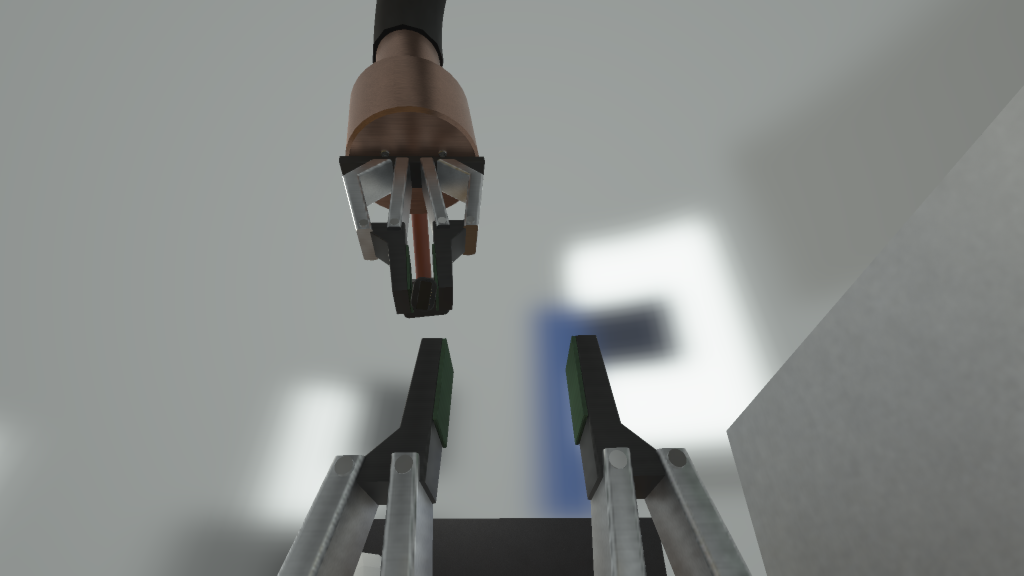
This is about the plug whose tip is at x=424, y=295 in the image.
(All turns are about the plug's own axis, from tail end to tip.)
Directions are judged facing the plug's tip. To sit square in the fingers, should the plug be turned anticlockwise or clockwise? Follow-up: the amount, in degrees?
13° anticlockwise
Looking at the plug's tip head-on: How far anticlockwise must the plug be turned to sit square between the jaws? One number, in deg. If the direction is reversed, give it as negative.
13
